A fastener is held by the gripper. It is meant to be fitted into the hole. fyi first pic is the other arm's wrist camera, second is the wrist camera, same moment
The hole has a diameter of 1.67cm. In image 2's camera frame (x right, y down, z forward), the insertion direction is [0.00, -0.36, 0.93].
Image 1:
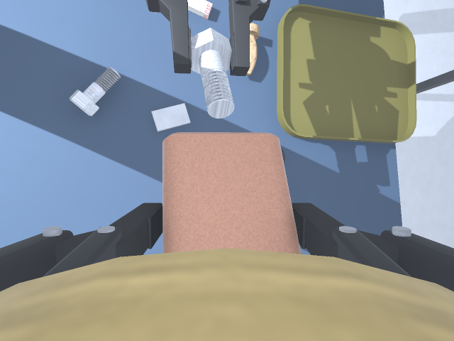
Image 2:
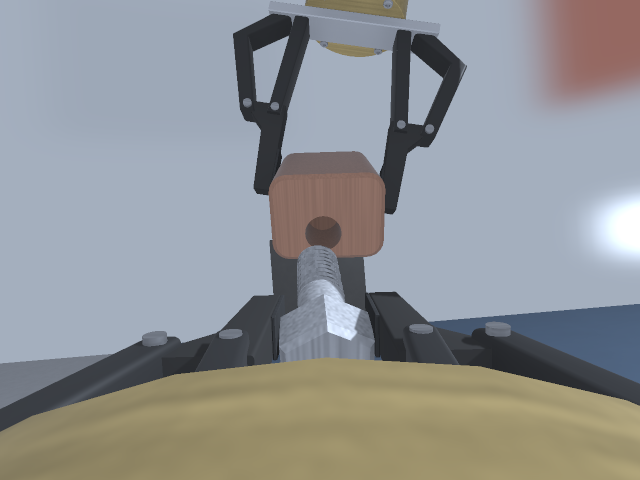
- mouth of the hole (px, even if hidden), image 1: [221, 158]
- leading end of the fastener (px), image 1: [221, 109]
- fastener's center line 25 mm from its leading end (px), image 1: [214, 78]
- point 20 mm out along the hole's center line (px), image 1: [217, 124]
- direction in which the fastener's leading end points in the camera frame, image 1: [0.17, 0.86, -0.48]
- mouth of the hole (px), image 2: [323, 233]
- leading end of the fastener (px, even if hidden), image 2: [317, 262]
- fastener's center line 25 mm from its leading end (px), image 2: [321, 301]
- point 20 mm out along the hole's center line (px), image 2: [323, 250]
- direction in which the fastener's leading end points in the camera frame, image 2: [-0.06, -0.46, 0.89]
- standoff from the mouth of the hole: 30.4 mm
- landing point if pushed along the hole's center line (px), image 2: [317, 235]
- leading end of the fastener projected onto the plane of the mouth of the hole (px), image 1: [226, 158]

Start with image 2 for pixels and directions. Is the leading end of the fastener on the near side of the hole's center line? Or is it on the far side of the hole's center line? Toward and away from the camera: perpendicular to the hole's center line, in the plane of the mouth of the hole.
far side

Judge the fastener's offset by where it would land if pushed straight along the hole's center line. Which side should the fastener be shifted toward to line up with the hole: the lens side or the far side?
the lens side

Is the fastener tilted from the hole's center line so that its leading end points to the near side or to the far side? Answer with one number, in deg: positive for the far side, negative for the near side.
-7

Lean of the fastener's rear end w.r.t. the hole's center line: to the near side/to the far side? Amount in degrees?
7° to the far side

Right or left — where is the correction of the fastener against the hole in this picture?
Right

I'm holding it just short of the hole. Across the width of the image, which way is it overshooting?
To the left.

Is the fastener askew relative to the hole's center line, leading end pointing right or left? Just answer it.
left

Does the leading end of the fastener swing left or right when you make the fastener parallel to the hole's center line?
right

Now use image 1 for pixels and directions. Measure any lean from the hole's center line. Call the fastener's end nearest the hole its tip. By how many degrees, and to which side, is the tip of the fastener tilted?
4° to the right

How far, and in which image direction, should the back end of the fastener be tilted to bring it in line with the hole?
4° to the right
